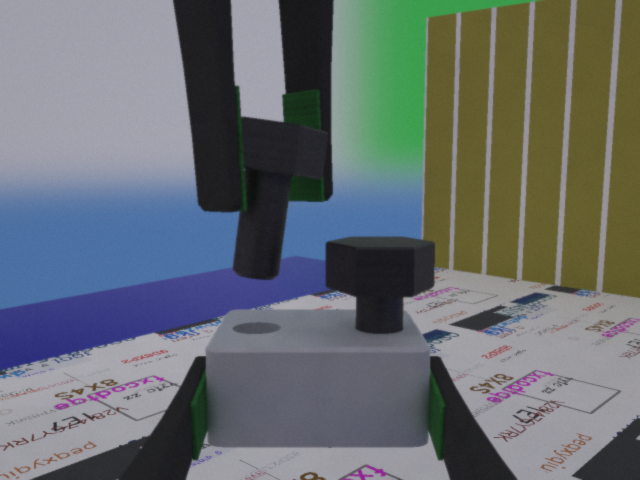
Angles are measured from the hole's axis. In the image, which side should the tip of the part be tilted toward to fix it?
Right
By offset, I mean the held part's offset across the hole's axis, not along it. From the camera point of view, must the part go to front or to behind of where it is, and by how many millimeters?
To front, 3.1 mm
